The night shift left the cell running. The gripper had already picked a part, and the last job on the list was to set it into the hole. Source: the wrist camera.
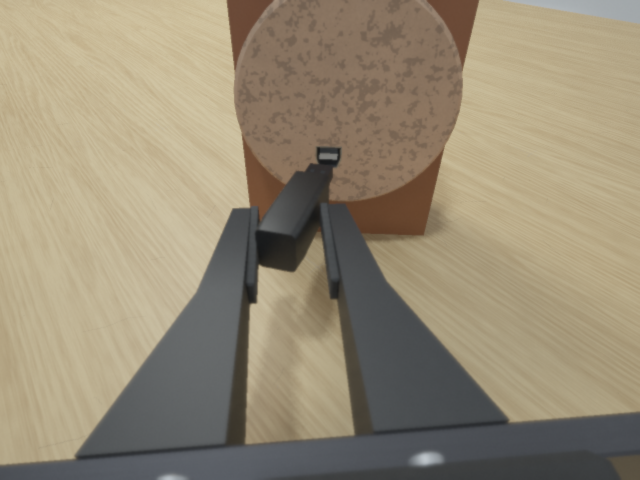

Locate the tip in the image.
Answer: (321, 173)

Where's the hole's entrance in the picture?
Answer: (328, 157)

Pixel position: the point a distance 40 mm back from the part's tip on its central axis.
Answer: (282, 239)

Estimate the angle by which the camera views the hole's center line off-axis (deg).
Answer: 28°

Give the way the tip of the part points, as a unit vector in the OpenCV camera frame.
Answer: [0.26, -0.56, 0.79]

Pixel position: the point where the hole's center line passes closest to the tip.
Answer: (327, 174)

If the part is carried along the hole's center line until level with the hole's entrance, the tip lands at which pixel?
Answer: (322, 157)

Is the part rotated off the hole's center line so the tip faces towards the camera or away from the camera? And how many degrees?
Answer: Away, 4°

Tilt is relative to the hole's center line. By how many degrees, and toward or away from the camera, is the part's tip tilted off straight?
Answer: 4 degrees, away from the camera.

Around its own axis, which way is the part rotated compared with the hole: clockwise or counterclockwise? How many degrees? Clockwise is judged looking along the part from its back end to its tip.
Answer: 0°

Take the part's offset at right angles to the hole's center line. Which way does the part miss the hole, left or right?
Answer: left

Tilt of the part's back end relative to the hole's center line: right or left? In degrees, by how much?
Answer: Left, 13°
